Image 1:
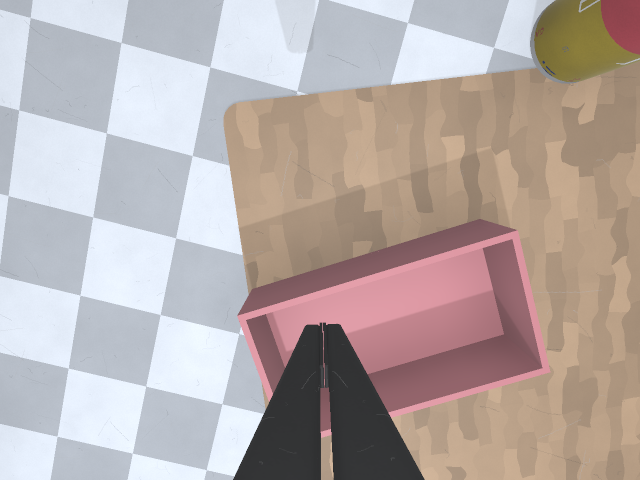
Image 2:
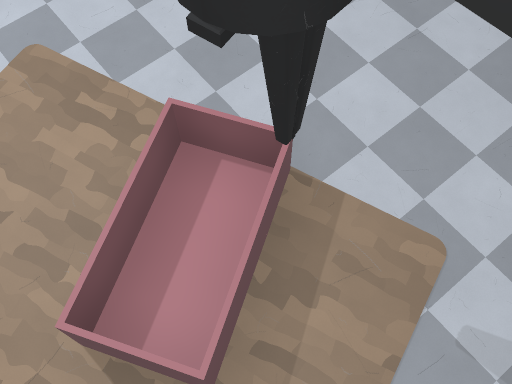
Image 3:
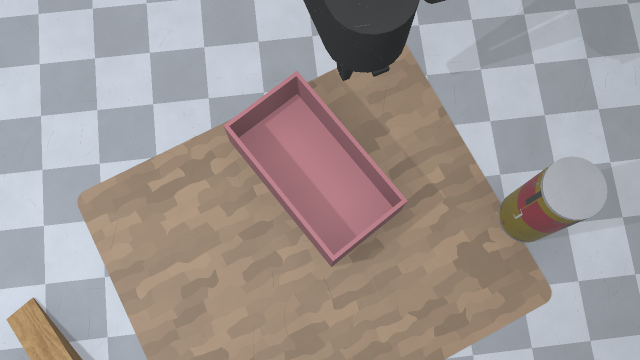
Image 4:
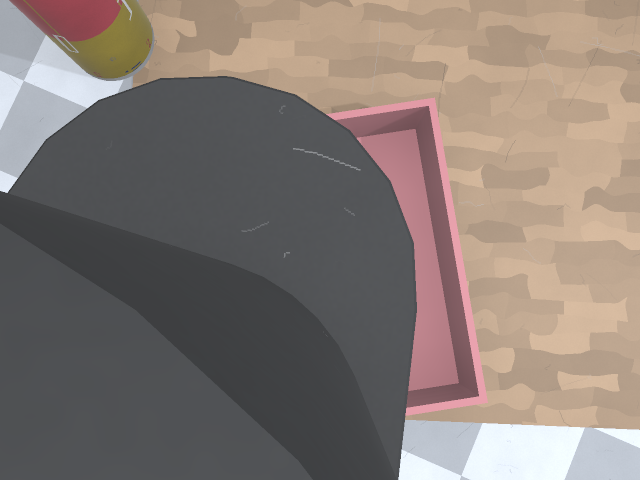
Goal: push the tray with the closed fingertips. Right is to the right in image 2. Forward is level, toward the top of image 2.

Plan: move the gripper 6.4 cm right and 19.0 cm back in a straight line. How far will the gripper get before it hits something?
All the way
